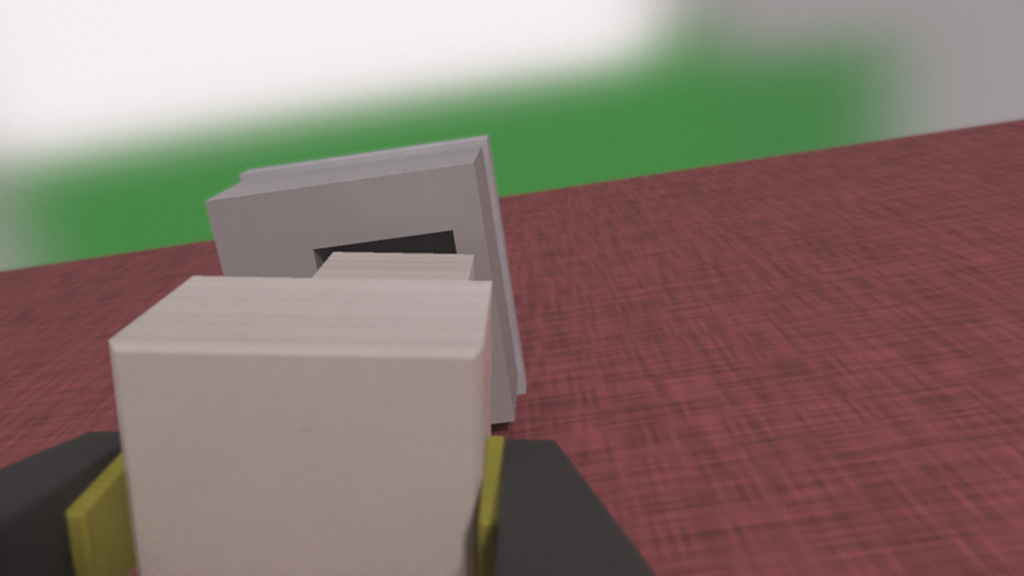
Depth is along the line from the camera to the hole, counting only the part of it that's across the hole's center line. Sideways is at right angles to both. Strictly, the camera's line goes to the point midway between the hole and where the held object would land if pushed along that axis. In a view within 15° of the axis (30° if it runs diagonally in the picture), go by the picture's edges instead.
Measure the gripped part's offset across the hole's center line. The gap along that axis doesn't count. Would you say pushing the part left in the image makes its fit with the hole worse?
No
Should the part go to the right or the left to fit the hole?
It should go to the left.
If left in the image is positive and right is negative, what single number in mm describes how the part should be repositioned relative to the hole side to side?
+3.9 mm
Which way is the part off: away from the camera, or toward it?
toward
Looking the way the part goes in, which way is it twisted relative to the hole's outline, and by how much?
Clockwise, 9.2°
